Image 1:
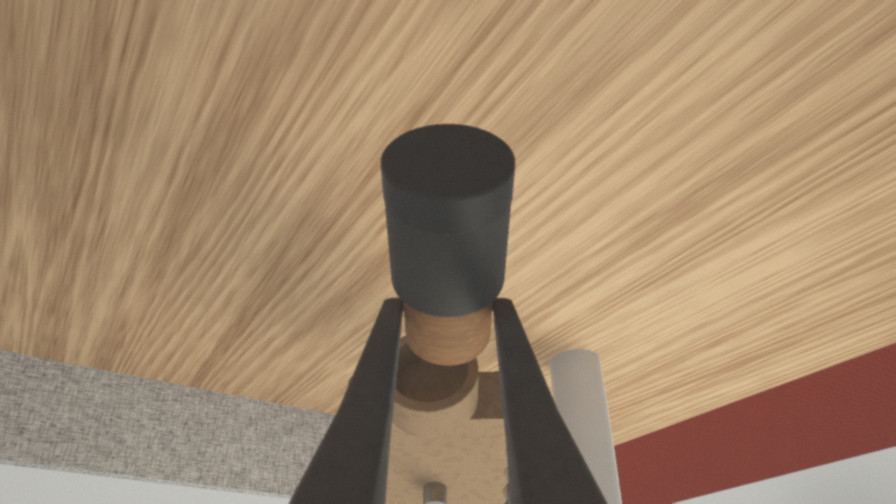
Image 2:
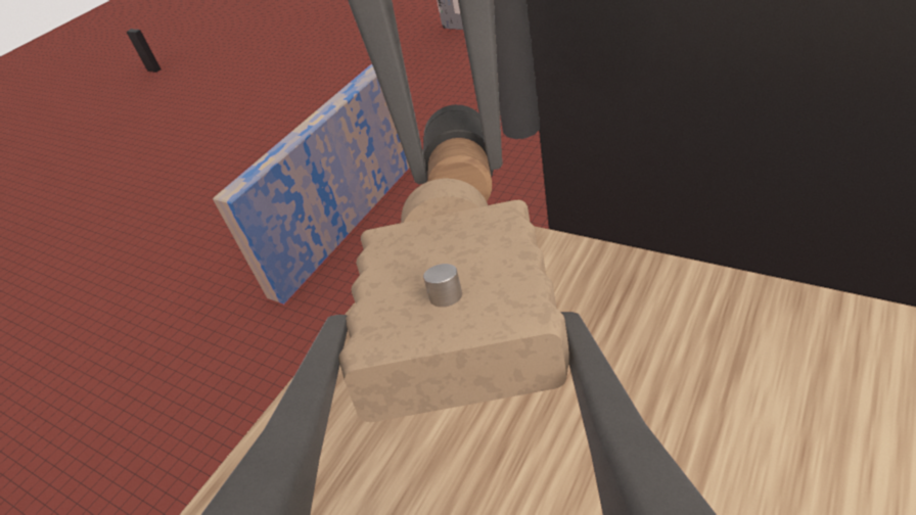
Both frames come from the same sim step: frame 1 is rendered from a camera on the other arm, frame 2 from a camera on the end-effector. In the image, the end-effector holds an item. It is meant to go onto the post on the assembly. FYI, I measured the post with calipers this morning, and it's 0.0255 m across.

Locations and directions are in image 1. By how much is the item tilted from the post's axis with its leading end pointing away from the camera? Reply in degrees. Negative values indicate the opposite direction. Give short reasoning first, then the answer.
Leading end at [428, 368]
50 mm back along its center line: [434, 446]
If it were straight, that would be at [431, 448]
The difference has a component of 2.3 px farther from the camera
At about 2.38 px/mm, that's 2.3 / 2.38 = 1.0 mm
Its back end leans asin(1.0 / 50) = 1° that way, so its leading end points closer to the camera
Final answer: -1

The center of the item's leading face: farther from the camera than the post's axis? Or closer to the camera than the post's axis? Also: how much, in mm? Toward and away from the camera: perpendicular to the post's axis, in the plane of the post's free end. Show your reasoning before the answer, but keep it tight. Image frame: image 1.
Image 1: leading end at [428, 368], post at [447, 335]
Image 2: leading end at [445, 219], post at [459, 188]
Let g be the gap along the axis, d the offset away from image 1's camera, and s the offset to the right in image 1
s ≈ -6.2 mm
In image 1 it looks 10.6 mm out along the axis: 0.64 g - 0.77 d - 0.02 s = 10.6
In image 2 it looks 11.0 mm out along the axis: 0.39 g + 0.92 d - 0.1 s = 11.0
Solving: g = 19.8 mm, d = 2.9 mm
Final answer: Farther, 2.9 mm

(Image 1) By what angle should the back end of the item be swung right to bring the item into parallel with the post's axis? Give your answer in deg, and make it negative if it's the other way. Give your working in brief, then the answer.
Leading end at [428, 368]
50 mm back along its center line: [434, 446]
If it were straight, that would be at [431, 448]
The difference has a component of 2.7 px right
At about 2.62 px/mm, that's 2.7 / 2.62 = 1.0 mm
Its back end leans asin(1.0 / 50) = 1° that way, so its leading end points left
Final answer: -1

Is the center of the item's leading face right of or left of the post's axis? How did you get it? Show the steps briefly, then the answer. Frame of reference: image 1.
Leading end at [428, 368], post at [447, 335]
Gap along the axis ≈ 19.8 mm
Pushed straight on, it lands at [427, 328]
Its miss has a component of 20.5 px left
Scale that way ≈ 3.3 px/mm
Offset = 20.5 / 3.3 = 6.2 mm
Final answer: Left
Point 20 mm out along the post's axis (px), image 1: [447, 375]
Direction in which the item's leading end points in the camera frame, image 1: [-0.02, -0.73, -0.69]
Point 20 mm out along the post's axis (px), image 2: [461, 209]
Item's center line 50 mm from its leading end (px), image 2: [450, 294]
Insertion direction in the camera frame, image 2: [-0.02, -0.49, 0.87]
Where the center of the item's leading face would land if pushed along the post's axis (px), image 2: [445, 197]

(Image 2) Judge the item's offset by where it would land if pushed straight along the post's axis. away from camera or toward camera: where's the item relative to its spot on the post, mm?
away from camera, 3.7 mm

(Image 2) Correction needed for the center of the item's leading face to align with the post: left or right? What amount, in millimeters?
Right, 5.8 mm

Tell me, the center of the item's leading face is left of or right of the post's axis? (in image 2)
Left
